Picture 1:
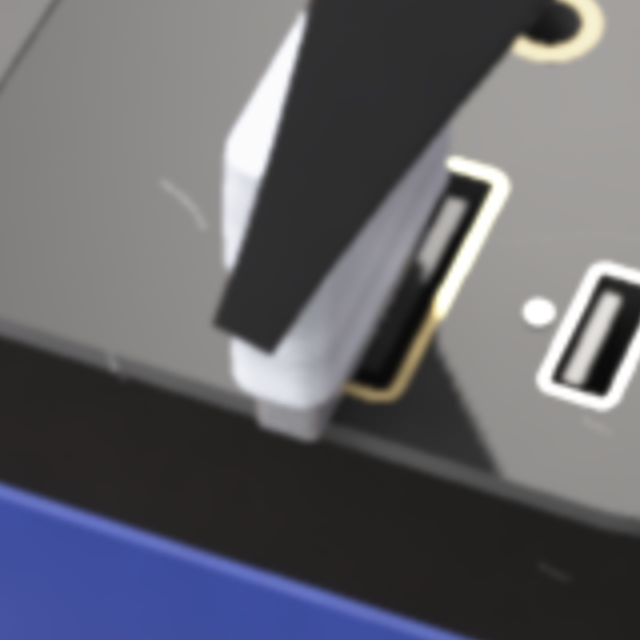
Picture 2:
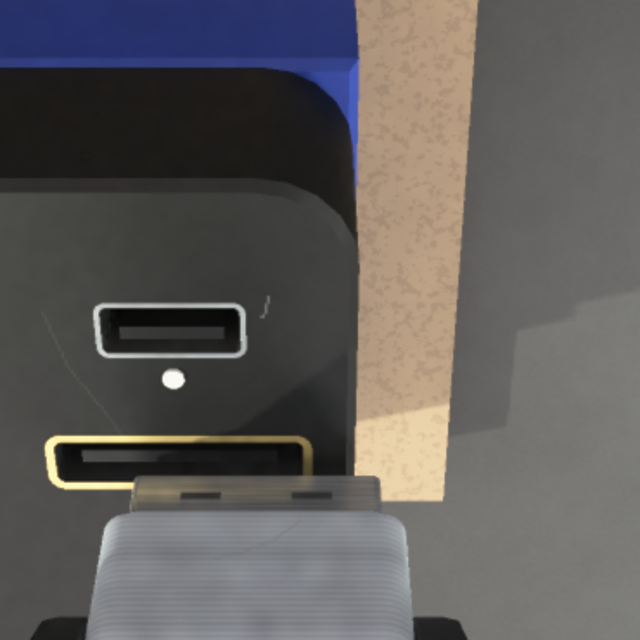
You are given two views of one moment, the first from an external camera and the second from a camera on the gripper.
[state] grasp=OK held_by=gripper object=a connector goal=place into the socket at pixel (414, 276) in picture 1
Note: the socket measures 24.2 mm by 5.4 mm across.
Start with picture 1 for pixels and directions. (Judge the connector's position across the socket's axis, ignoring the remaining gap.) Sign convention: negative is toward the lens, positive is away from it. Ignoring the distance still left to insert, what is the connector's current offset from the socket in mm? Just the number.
-6

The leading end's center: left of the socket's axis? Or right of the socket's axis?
Left

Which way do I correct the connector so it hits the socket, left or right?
right

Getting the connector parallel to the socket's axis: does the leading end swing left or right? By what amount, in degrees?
0°

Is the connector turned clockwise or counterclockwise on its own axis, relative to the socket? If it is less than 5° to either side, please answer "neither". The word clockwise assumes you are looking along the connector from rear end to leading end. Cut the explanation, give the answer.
neither
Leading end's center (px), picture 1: (345, 323)
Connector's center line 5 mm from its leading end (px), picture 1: (344, 282)
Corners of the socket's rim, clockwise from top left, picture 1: (439, 163), (499, 181), (388, 396), (325, 376)
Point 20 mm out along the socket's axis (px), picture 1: (414, 104)
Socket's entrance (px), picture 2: (179, 462)
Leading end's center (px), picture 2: (257, 493)
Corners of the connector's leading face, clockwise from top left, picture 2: (133, 473), (380, 473), (379, 511), (137, 511)
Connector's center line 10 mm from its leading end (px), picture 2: (254, 572)
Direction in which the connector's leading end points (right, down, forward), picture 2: [0.00, -0.52, 0.86]
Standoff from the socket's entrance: 1 mm
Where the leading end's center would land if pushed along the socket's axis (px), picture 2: (258, 483)
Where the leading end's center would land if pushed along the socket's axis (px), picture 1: (345, 334)

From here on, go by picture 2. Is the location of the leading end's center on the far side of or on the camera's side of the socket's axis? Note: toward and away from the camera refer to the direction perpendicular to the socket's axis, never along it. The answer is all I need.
Far side

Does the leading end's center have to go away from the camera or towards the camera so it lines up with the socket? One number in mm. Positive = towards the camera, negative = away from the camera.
2
